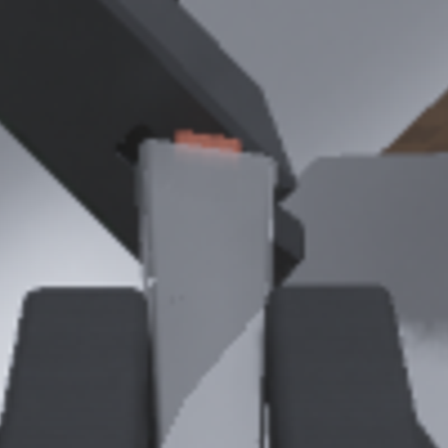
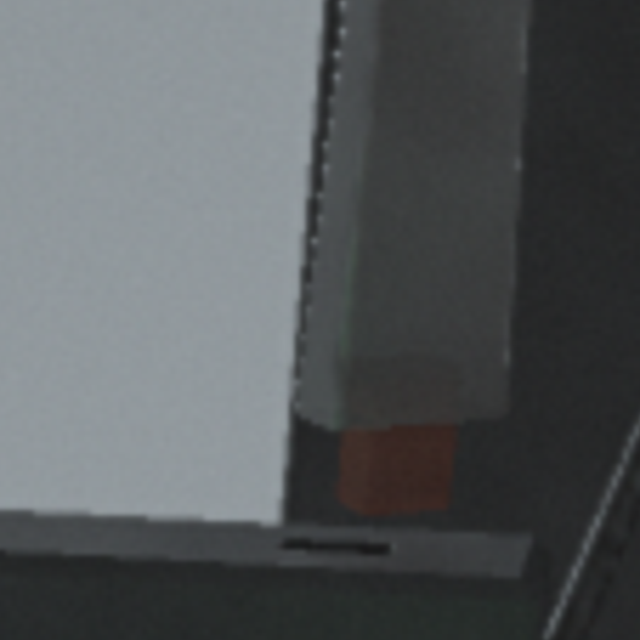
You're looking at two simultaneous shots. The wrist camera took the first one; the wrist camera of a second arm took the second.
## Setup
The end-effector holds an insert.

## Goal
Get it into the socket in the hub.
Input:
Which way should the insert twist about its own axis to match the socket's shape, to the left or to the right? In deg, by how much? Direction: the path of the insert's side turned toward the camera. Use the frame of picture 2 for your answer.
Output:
Left, 38°
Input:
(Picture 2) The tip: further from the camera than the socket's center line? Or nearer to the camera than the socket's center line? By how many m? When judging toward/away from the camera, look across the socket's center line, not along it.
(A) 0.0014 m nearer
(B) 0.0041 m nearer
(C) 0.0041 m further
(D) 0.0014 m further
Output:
C
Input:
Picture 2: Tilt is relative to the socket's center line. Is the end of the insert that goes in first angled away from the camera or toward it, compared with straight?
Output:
away
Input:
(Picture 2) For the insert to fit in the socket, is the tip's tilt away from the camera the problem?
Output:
Yes
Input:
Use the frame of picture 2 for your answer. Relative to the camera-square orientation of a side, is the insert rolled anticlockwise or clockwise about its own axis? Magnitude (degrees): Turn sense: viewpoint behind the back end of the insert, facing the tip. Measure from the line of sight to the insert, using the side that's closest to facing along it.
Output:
Anticlockwise, 33°
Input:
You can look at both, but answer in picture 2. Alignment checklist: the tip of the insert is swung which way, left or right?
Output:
left
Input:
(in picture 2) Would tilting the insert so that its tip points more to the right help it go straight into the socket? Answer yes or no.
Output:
yes
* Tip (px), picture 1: x=205, y=150
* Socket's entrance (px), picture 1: x=150, y=158
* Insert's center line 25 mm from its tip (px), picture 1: x=206, y=253
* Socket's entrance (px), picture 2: x=336, y=546
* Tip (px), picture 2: x=392, y=505
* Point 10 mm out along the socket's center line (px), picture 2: x=342, y=368
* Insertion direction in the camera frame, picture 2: [-0.02, 0.96, 0.27]
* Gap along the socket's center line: 0.0018 m
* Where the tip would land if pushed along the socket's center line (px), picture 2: x=391, y=536
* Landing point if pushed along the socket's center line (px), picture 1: x=204, y=146
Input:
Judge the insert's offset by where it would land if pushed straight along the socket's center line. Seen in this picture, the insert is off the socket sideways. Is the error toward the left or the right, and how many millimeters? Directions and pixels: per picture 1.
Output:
Toward the right, 5.0 mm
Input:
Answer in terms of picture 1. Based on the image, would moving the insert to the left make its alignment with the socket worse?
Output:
No
